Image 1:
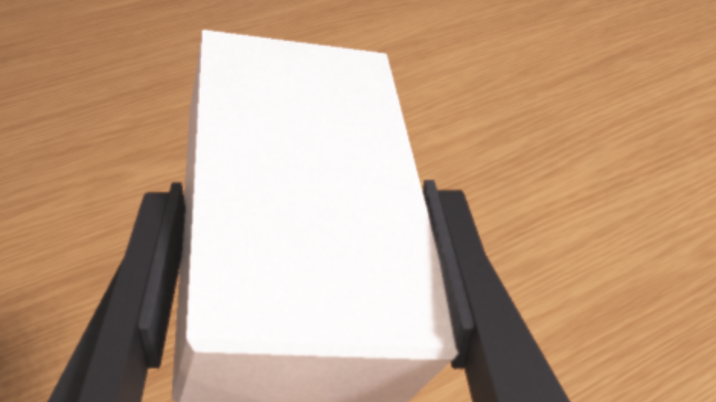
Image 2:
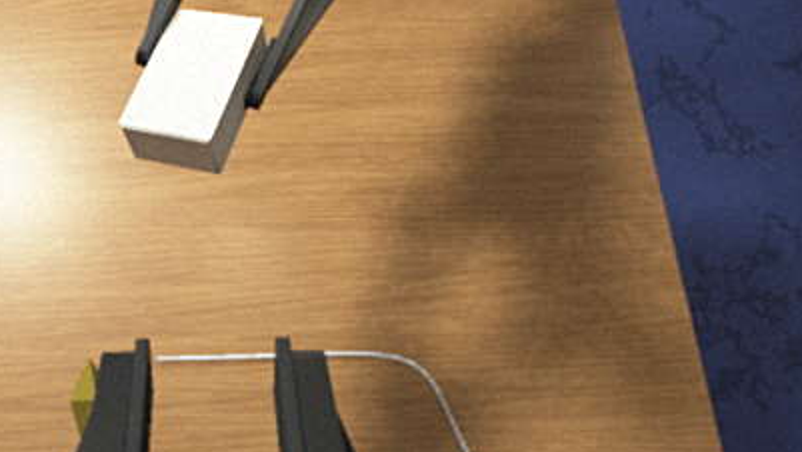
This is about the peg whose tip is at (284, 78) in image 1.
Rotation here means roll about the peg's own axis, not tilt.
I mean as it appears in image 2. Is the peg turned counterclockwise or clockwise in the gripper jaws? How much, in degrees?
14 degrees counterclockwise
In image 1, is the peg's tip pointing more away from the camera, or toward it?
away
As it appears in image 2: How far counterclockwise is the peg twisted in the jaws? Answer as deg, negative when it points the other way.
14
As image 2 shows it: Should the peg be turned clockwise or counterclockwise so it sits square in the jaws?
clockwise
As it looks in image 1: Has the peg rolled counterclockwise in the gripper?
no
